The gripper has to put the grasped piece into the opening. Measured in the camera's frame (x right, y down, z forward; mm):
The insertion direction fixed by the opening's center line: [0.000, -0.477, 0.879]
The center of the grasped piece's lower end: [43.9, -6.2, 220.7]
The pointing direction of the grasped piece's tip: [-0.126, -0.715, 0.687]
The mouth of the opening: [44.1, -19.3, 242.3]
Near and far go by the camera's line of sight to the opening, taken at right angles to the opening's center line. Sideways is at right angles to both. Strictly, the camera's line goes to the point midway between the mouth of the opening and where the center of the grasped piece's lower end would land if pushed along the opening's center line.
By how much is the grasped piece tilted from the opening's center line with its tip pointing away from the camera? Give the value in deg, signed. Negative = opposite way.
-19
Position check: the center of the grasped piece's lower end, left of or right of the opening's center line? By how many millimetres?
0.7 mm left
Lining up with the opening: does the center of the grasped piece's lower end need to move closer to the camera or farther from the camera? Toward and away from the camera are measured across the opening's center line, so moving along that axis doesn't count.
Closer
